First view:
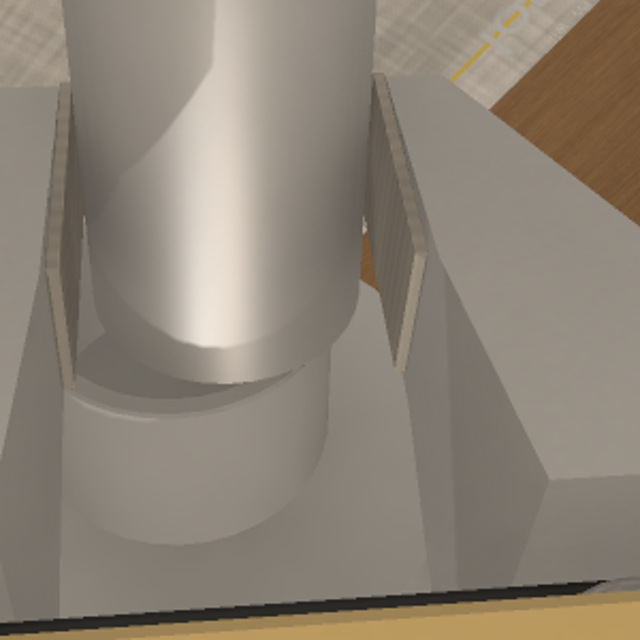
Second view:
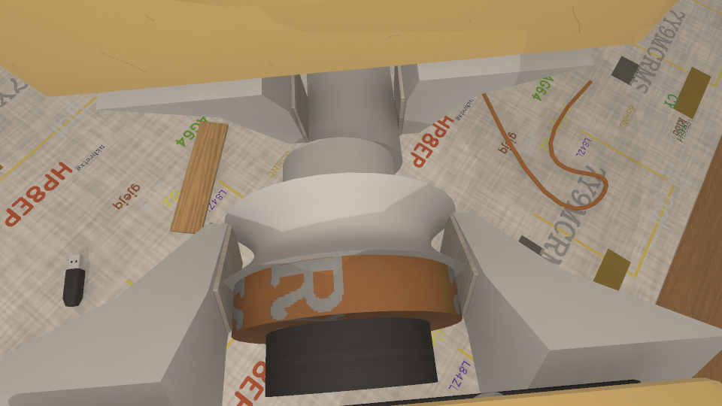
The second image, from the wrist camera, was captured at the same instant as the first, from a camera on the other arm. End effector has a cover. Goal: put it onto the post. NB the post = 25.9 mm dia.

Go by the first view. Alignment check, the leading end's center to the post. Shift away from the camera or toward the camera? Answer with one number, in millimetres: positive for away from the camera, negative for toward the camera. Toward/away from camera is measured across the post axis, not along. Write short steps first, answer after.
The first view: leading end at [177, 292], post at [226, 281]
The second view: leading end at [338, 166], post at [356, 166]
Let g be the gap along the axis, d the offset away from the first view's camera, and s the offset to the right in the first view
s ≈ -4.9 mm
In the first view it looks 0.9 mm out along the axis: 0.73 g - 0.68 d - 0.02 s = 0.9
In the second view it looks -0.2 mm out along the axis: 0.87 g + 0.49 d - 0.02 s = -0.2
Solving: g = 0.2 mm, d = -1.0 mm
Final answer: +1.0
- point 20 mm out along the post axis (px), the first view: [230, 420]
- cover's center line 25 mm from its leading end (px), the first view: [186, 462]
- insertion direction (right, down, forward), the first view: [0.00, -0.85, -0.53]
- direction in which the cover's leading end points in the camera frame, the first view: [0.00, -0.85, -0.53]
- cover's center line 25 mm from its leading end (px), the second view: [344, 253]
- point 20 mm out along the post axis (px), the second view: [361, 233]
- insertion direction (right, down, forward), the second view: [-0.08, -0.91, 0.41]
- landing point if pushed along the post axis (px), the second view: [338, 166]
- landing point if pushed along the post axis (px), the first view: [177, 291]
